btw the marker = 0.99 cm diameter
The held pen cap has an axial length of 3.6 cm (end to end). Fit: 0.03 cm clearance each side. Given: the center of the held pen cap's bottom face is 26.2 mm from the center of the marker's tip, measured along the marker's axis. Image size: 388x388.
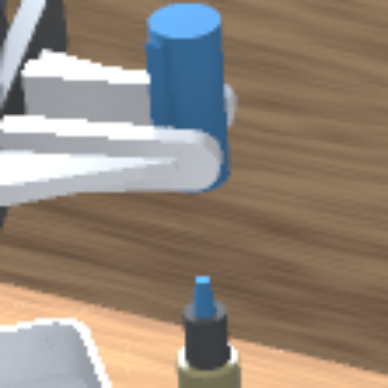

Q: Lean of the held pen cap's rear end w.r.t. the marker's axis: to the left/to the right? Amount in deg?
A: 0.0°
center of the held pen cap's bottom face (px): (195,175)
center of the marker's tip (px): (202,279)
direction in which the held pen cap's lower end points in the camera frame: [0.00, 0.81, 0.58]
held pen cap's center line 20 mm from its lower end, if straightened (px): (189,90)
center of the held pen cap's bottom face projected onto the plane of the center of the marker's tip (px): (202,279)
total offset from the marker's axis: 0.0 mm
